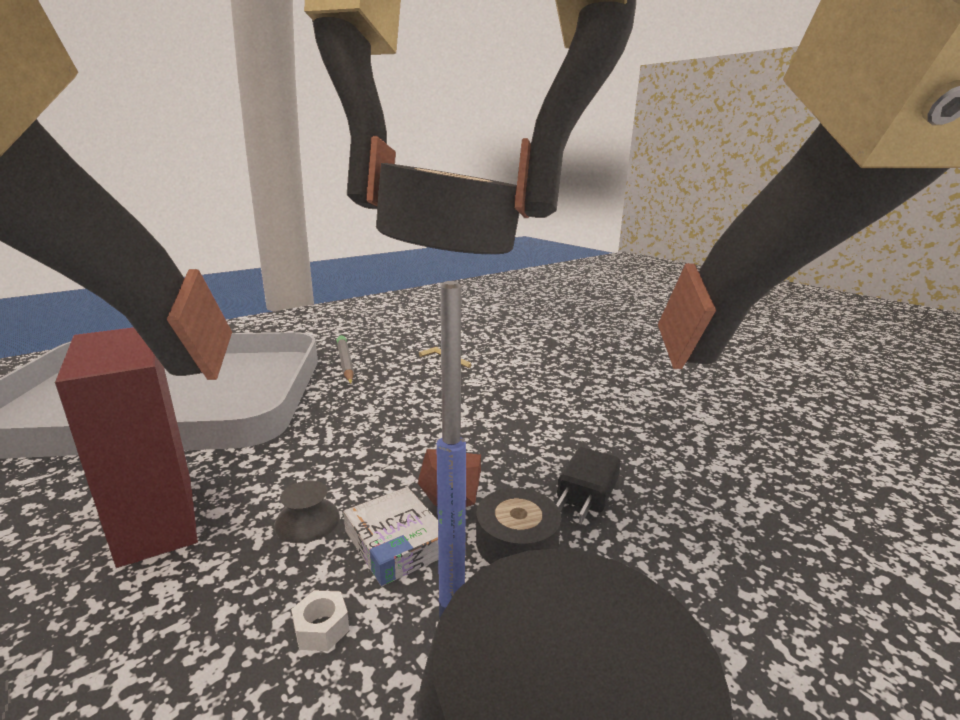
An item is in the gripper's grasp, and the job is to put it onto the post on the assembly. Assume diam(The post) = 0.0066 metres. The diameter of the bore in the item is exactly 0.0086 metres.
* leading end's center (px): x=445, y=239
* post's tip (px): x=450, y=282
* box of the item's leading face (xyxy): [375, 225, 512, 255]
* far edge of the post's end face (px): x=450, y=281
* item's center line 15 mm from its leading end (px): x=452, y=186
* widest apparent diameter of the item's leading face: 139 px
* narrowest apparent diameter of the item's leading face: 20 px
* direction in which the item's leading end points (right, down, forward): [-0.16, 0.92, 0.35]
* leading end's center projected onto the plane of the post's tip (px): x=445, y=285
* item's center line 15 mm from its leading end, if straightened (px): x=444, y=185
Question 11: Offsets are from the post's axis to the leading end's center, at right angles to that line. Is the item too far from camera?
No
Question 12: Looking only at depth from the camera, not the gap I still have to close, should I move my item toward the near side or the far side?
Toward the far side.
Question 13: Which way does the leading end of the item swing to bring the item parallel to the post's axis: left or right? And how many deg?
right, 8°
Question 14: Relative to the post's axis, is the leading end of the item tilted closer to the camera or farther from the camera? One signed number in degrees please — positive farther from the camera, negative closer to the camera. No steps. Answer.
-1
